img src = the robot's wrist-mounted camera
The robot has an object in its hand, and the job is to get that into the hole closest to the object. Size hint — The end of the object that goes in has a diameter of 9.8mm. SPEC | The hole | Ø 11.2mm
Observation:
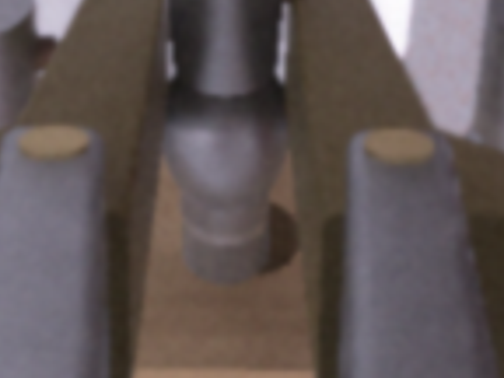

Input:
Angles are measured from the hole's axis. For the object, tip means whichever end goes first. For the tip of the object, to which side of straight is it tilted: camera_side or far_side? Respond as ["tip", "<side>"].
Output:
["tip", "camera_side"]
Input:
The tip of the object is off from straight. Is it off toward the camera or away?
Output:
toward
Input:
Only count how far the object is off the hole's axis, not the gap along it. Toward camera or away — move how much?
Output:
3.3 mm away from the camera.
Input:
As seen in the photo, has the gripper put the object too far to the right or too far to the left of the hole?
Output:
It has put it too far to the left.
